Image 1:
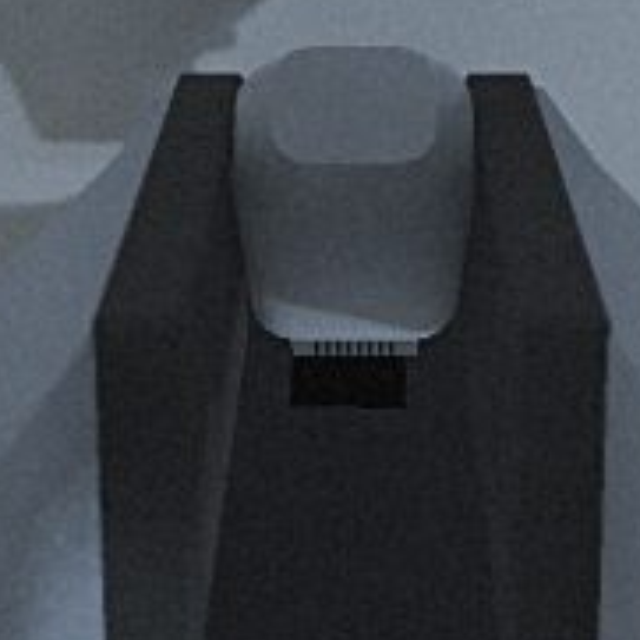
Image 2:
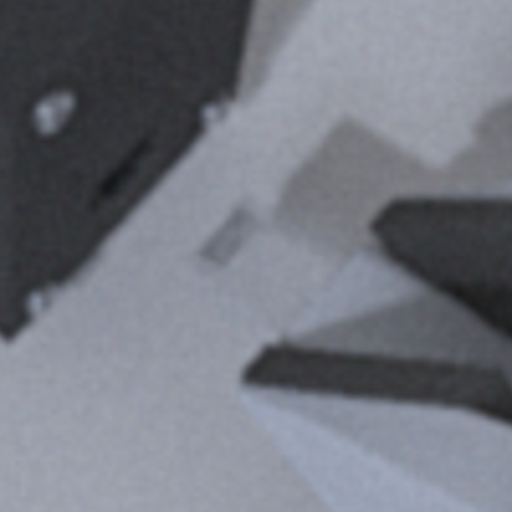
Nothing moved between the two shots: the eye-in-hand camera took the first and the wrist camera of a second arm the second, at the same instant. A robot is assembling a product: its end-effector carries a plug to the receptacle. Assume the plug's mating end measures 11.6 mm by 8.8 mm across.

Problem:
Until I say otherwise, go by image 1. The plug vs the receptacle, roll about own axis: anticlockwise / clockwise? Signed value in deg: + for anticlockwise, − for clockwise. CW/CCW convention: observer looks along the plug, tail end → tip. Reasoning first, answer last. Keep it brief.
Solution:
Across its tip, its midline runs from [294, 321] to [415, 321]
Matched to the receptacle, that would run from [294, 321] to [415, 321]
So it's rolled about 0°
Answer: 0
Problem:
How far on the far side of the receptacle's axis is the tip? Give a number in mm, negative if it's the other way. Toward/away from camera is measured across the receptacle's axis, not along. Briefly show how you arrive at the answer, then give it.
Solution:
Image 1: tip at [354, 321], receptacle at [348, 374]
Image 2: tip at [216, 240], receptacle at [125, 167]
Let g be the gap along the axis, d the offset away from image 1's camera, and s the offset to the right in image 1
s ≈ 0.7 mm
In image 1 it looks 4.8 mm out along the axis: 0.41 g + 0.91 d - 0.01 s = 4.8
In image 2 it looks 13.5 mm out along the axis: 0.97 g + 0.23 d - 0.09 s = 13.5
Solving: g = 14.3 mm, d = -1.1 mm
Answer: -1.1
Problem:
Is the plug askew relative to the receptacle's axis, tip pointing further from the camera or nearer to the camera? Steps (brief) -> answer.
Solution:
Tip at [354, 321]
30 mm back along its center line: [354, 188]
If it were straight, that would be at [353, 150]
The difference has a component of 36.6 px nearer to the camera
At about 10.94 px/mm, that's 36.6 / 10.94 = 3.3 mm
Its tail end leans asin(3.3 / 30) = 6° that way, so its tip points further from the camera
Answer: further
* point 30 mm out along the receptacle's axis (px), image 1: [345, 226]
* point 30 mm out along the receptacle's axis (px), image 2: [326, 322]
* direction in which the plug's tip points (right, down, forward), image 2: [-0.77, -0.52, 0.36]
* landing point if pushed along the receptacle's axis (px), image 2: [121, 168]
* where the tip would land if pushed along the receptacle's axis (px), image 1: [355, 385]
